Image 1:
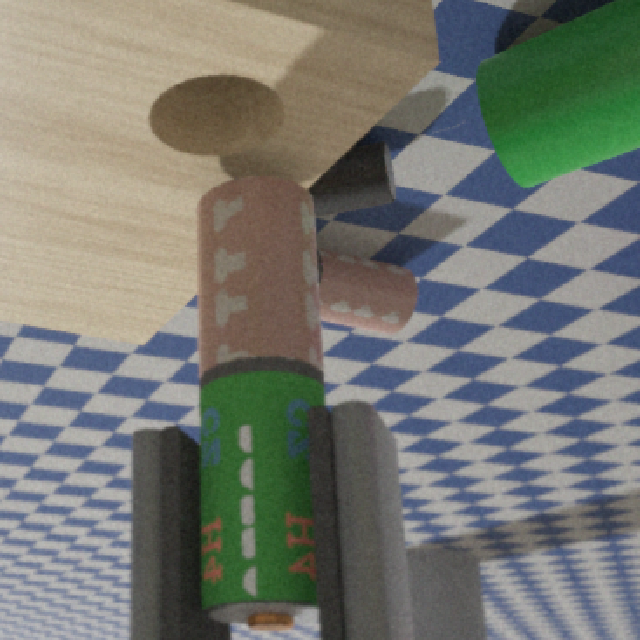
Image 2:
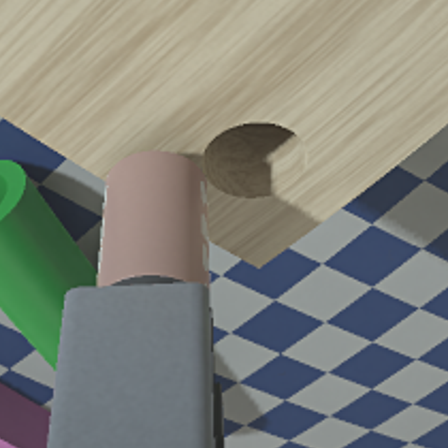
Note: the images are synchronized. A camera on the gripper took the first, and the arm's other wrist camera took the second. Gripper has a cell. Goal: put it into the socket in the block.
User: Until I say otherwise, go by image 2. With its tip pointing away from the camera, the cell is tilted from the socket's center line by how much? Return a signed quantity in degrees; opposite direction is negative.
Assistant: 0

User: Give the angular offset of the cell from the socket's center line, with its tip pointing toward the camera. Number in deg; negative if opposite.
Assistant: 0

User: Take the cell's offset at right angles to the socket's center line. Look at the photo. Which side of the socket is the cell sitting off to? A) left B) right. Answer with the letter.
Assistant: A

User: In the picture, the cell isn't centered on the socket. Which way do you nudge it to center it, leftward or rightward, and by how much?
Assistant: Rightward, 14.2 mm

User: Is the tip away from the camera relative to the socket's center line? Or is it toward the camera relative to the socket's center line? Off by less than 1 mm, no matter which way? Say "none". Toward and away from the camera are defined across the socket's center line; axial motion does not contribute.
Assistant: none
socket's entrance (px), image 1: [216, 117]
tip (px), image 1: [254, 205]
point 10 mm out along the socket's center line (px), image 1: [217, 194]
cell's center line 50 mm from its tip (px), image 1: [270, 615]
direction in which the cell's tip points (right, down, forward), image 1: [0.02, -0.93, 0.37]
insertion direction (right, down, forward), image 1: [0.02, -0.93, 0.37]
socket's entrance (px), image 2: [255, 161]
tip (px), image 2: [156, 184]
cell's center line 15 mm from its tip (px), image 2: [154, 262]
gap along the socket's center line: 3.5 mm
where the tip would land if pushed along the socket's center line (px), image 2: [156, 168]
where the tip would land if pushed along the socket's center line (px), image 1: [253, 180]
